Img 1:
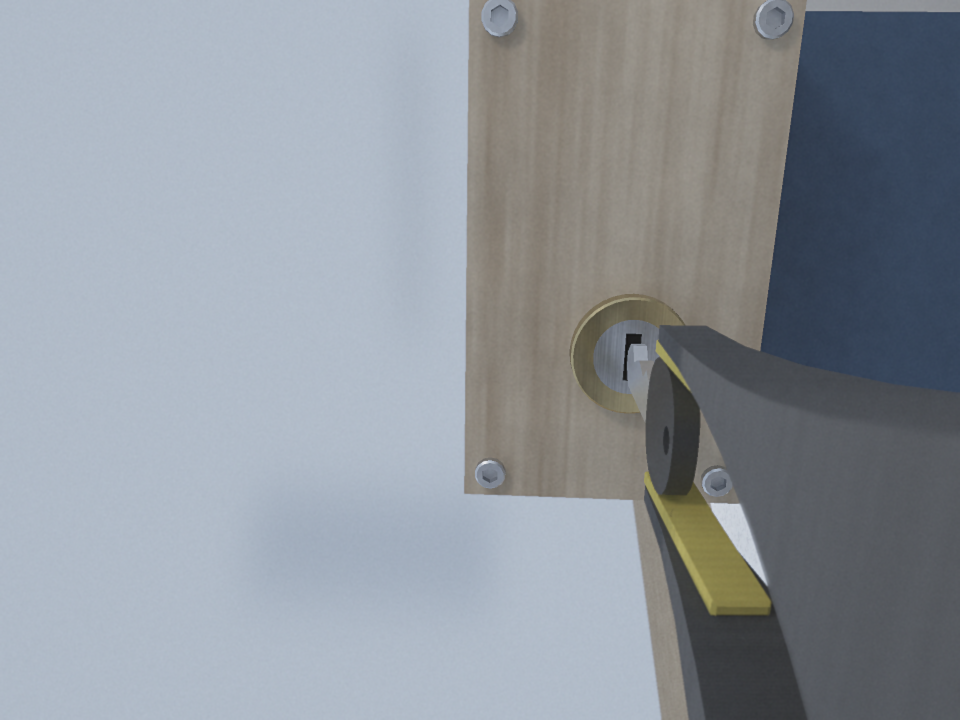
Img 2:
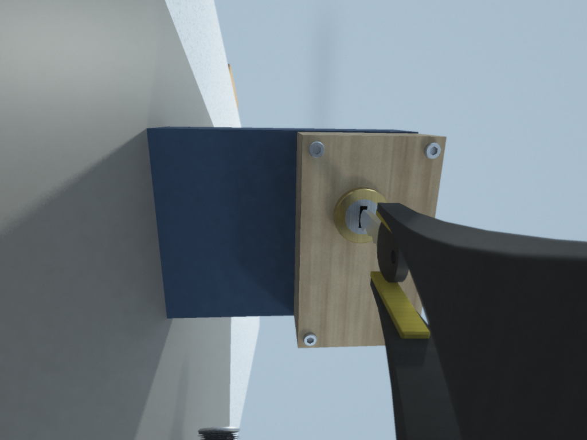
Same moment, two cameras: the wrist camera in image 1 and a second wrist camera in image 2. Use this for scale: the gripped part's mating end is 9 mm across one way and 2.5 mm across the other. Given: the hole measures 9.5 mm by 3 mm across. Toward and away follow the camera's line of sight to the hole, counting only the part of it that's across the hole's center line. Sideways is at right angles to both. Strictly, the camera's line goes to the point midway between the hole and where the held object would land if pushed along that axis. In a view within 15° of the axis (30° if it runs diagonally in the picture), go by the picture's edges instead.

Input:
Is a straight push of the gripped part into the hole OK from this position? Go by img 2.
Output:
Yes. It's lined up and straight, so slide it straight in.
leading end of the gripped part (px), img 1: (633, 358)
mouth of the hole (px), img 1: (632, 357)
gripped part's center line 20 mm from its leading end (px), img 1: (652, 393)
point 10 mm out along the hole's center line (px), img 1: (640, 373)
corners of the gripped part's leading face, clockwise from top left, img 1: (628, 351), (641, 352), (639, 365), (626, 365)
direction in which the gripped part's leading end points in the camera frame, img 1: [0.05, -0.29, 0.96]
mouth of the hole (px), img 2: (362, 217)
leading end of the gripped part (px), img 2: (363, 218)
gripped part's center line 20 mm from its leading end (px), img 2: (378, 234)
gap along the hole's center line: 1 mm
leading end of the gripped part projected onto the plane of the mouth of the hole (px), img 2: (362, 217)
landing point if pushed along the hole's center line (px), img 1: (632, 356)
